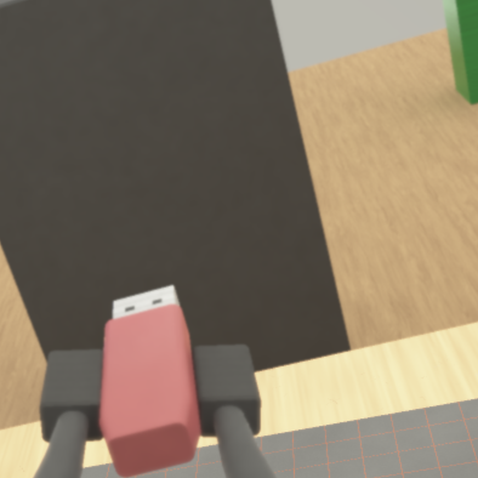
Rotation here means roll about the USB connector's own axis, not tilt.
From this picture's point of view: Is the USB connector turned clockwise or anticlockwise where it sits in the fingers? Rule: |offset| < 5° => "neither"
Anticlockwise
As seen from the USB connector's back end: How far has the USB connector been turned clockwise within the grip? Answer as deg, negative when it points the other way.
-14
